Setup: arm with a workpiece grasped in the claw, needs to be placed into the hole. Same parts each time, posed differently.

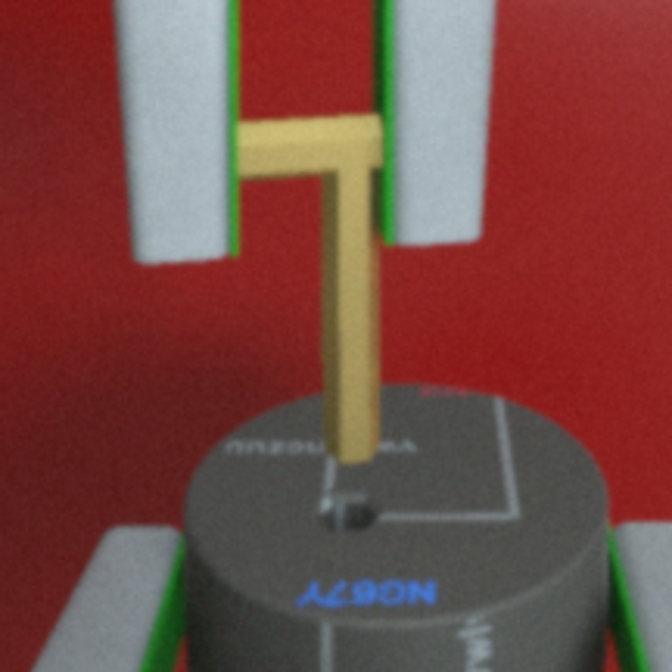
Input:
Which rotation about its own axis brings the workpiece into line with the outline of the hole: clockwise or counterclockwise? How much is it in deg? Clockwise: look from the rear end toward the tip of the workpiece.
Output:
10° clockwise
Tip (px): [352, 450]

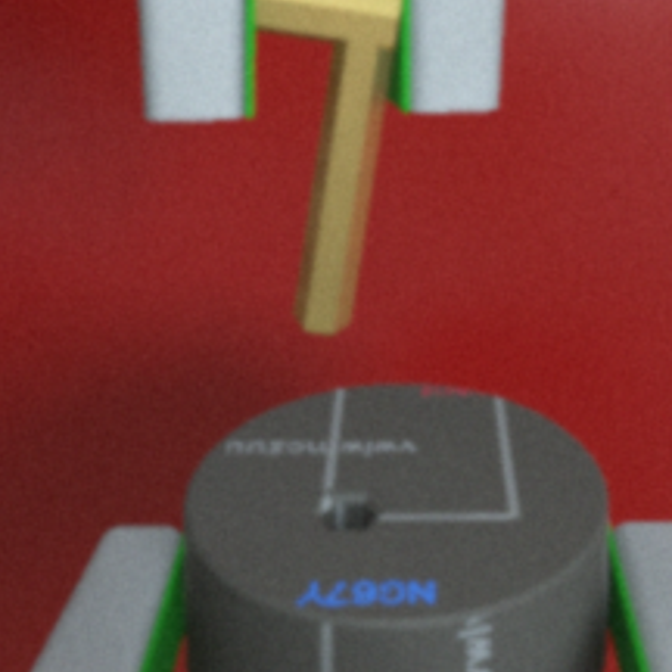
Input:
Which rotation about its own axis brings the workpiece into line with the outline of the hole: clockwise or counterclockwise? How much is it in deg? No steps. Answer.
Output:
1° counterclockwise
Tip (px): [321, 321]

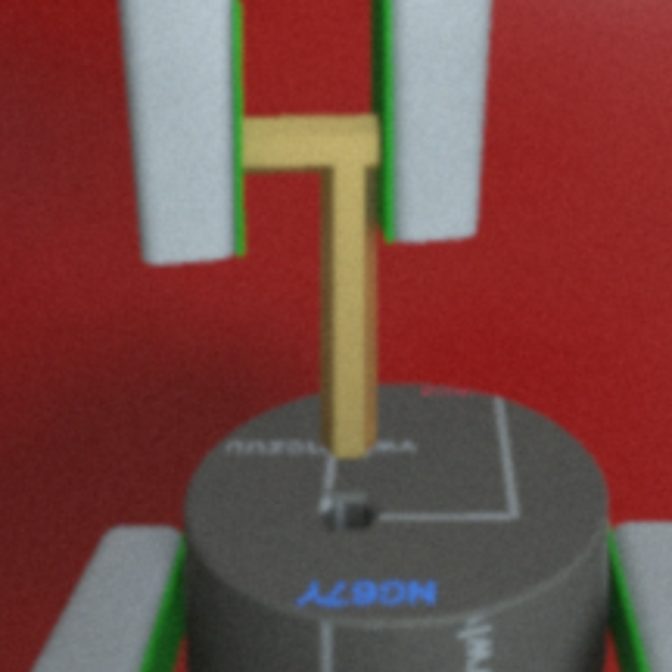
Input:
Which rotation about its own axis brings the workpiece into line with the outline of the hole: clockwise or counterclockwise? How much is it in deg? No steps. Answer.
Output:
4° clockwise
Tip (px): [348, 447]

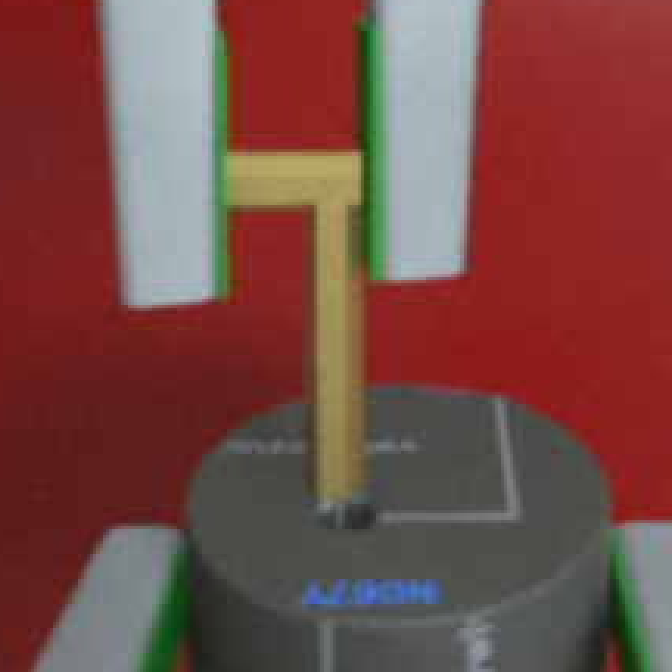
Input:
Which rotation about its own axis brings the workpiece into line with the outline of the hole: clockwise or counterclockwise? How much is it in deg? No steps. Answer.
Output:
1° clockwise
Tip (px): [334, 488]

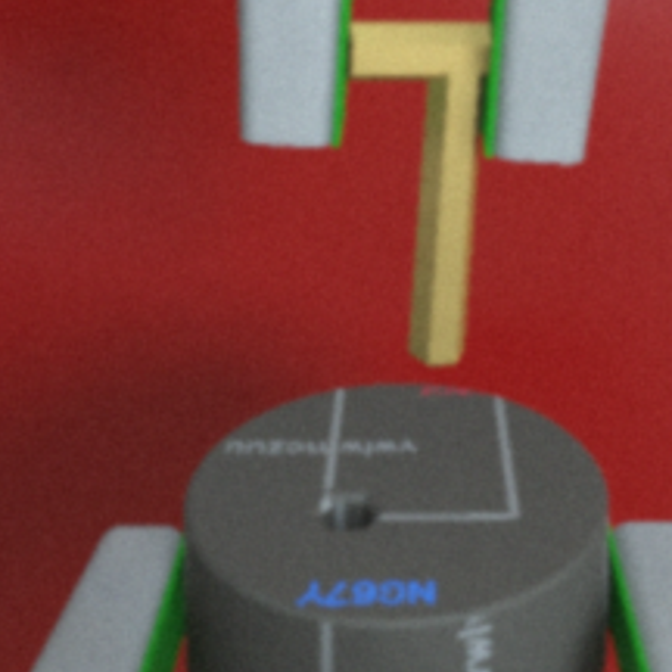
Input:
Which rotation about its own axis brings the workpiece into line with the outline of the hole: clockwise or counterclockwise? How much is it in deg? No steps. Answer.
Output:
14° clockwise
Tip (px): [435, 353]

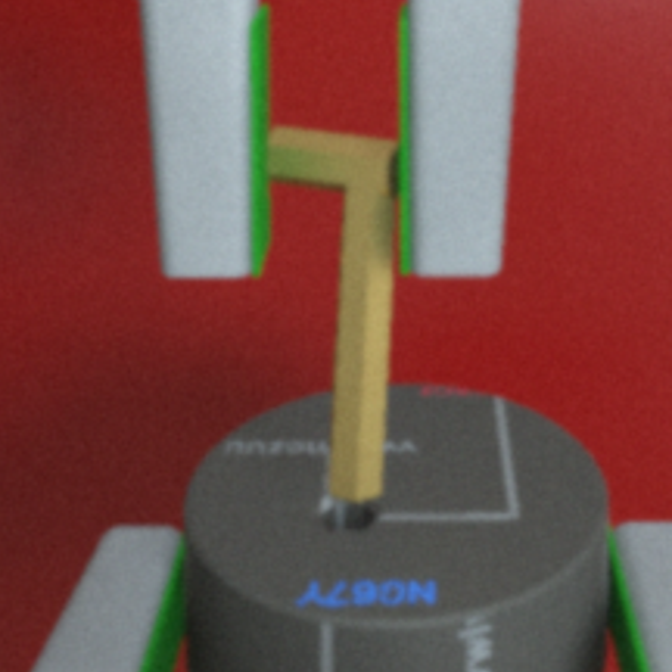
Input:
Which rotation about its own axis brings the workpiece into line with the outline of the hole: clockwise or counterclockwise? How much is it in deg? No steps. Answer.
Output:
23° counterclockwise
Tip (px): [353, 491]
